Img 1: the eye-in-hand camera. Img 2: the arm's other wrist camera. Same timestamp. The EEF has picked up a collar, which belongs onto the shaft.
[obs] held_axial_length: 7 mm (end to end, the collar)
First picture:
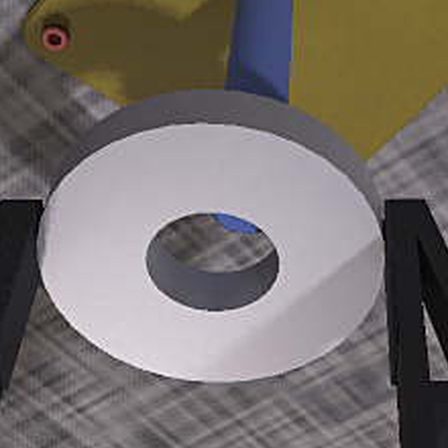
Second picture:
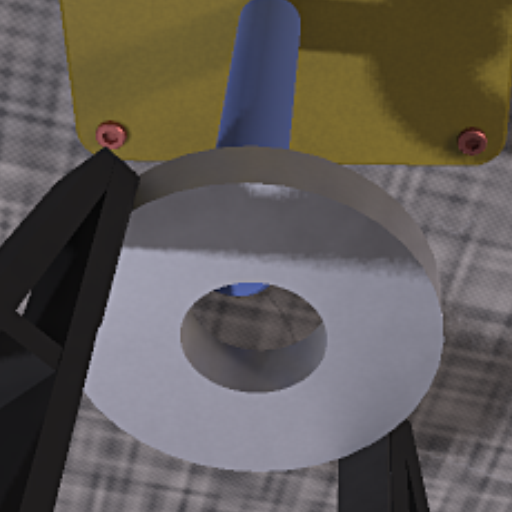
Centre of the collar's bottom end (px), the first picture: (217, 224)
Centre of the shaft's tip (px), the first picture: (246, 210)
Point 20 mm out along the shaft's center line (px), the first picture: (235, 330)
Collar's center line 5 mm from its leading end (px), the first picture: (214, 253)
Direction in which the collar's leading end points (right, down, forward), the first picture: [-0.04, -0.57, 0.82]
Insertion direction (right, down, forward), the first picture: [-0.04, -0.57, 0.82]
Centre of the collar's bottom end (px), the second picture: (258, 297)
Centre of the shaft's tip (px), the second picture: (236, 269)
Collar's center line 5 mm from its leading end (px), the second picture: (255, 328)
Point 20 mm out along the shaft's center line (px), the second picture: (218, 400)
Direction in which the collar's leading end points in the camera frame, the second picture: [-0.04, -0.57, 0.82]
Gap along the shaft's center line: 2.0 mm
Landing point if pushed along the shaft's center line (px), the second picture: (260, 285)
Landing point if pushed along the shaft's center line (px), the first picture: (218, 213)
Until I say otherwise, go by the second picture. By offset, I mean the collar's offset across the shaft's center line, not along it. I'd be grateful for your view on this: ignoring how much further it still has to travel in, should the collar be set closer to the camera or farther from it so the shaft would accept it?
closer
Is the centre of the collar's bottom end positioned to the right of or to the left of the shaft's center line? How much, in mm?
Right, 2.8 mm
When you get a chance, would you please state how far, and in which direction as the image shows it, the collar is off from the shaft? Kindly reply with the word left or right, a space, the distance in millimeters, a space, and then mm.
right 2.8 mm
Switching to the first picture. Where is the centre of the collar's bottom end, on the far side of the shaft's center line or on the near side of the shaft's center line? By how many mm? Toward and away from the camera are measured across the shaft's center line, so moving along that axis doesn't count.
Far side, 0.9 mm
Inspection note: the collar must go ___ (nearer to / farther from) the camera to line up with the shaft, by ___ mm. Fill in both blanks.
Nearer to, 0.9 mm
